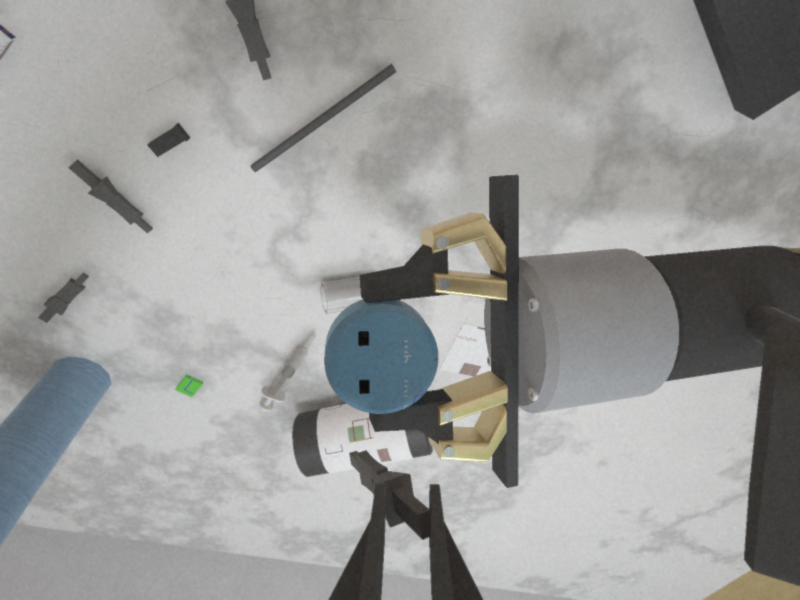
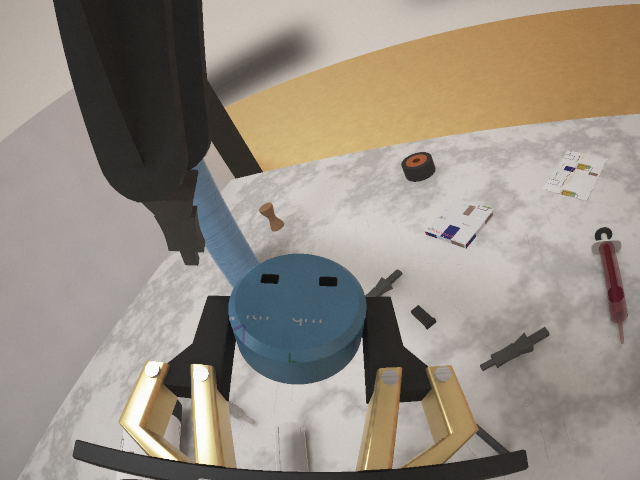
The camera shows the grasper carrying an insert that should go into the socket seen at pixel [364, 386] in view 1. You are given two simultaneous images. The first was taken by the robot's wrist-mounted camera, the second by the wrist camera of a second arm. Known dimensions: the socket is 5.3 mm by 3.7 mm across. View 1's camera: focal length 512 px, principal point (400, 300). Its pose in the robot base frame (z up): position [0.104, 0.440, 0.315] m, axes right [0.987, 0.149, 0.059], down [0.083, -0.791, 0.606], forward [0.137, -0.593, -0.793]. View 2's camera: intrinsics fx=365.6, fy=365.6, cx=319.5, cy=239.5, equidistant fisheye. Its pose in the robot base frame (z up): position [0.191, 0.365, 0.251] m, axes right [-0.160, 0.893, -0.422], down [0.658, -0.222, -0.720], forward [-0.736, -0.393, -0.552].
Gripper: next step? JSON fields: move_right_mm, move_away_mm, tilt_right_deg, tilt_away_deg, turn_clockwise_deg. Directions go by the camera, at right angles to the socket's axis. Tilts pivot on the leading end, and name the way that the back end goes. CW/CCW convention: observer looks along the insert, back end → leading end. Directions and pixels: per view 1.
{"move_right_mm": 6.2, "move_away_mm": -26.3, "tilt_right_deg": -18, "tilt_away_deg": 9, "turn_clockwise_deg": 7}
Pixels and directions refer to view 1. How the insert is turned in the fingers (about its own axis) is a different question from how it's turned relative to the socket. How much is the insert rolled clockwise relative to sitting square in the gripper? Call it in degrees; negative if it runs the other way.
-10.1
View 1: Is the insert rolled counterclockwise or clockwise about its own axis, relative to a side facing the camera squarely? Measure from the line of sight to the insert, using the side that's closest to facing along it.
clockwise
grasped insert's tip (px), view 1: (353, 457)
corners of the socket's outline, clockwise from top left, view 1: (359, 380), (369, 379), (369, 393), (359, 394)
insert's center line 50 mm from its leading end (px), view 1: (413, 512)
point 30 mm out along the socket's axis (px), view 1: (369, 423)
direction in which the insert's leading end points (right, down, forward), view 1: [-0.41, -0.02, 0.91]
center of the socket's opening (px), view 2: (269, 278)
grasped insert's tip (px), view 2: (192, 261)
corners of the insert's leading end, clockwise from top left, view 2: (186, 257), (199, 257), (198, 266), (184, 265)
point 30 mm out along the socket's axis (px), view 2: (259, 198)
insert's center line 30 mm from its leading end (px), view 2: (175, 210)
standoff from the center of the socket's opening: 1.2 mm
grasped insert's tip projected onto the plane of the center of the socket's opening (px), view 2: (193, 264)
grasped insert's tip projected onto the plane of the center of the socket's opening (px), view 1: (353, 455)
